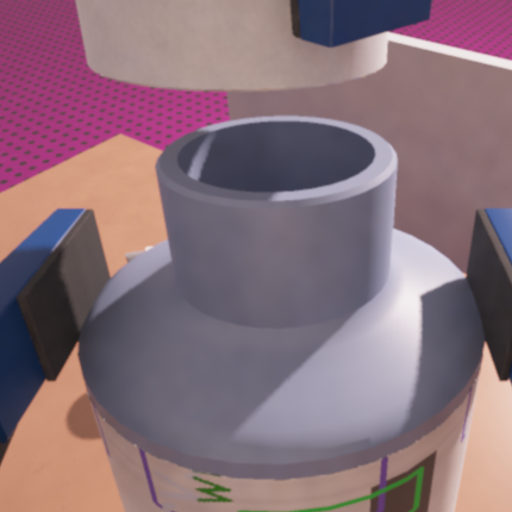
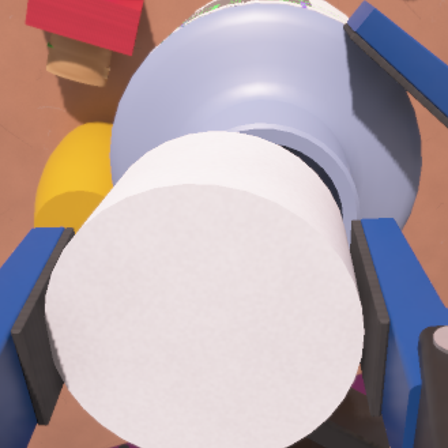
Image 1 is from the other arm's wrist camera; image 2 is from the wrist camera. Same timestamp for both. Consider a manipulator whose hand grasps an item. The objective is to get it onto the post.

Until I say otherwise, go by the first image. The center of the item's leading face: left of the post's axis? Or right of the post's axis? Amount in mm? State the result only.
4 mm left

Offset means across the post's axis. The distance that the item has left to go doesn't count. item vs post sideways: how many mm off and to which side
4 mm, left

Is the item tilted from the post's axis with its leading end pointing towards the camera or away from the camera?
towards

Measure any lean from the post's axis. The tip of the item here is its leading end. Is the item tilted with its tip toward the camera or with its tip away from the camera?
It's tilted 2.0° with its tip toward the camera.

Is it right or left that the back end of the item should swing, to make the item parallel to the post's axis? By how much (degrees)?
1.3° left

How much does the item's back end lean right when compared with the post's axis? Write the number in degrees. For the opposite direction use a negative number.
1.3

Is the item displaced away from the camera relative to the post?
Yes

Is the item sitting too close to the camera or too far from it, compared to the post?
Too far
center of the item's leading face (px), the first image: (241, 58)
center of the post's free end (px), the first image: (277, 151)
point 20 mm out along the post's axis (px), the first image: (269, 4)
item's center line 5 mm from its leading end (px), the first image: (239, 20)
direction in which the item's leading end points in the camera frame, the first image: [-0.02, 0.86, 0.51]
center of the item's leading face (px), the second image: (223, 254)
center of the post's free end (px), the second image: (263, 221)
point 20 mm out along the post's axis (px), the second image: (260, 270)
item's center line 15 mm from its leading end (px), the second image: (214, 294)
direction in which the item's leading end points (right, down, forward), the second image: [0.03, -0.45, 0.89]
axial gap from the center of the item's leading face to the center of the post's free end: 12 mm
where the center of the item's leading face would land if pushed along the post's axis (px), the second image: (228, 226)
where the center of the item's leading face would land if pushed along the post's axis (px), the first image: (248, 141)

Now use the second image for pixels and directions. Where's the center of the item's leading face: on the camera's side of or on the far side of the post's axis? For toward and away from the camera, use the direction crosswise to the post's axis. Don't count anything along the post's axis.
far side
